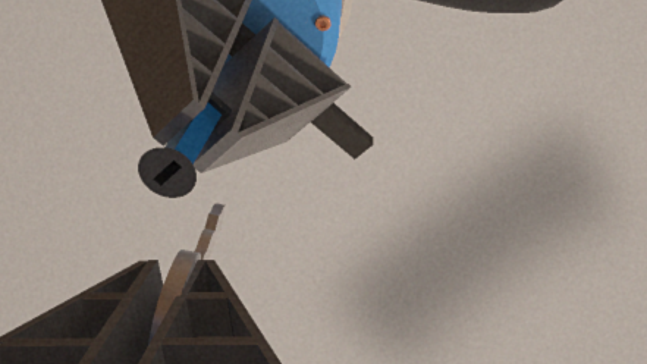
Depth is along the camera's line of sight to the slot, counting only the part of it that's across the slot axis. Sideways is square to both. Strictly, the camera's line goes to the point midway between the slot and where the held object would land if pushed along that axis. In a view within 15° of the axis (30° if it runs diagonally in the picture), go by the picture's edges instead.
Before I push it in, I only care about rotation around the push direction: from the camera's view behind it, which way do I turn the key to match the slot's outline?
Clockwise

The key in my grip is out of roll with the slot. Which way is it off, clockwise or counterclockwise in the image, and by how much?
Counterclockwise, by 34°.

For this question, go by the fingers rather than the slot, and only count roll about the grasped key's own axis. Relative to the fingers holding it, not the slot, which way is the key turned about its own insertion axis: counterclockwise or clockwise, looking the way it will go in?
Clockwise

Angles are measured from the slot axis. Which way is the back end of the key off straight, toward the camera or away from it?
Toward the camera, by 3°.

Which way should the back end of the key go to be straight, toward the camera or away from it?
Away from the camera, by 3°.

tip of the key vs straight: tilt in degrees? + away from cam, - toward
+3°

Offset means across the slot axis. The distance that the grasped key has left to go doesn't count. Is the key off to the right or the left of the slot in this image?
The right
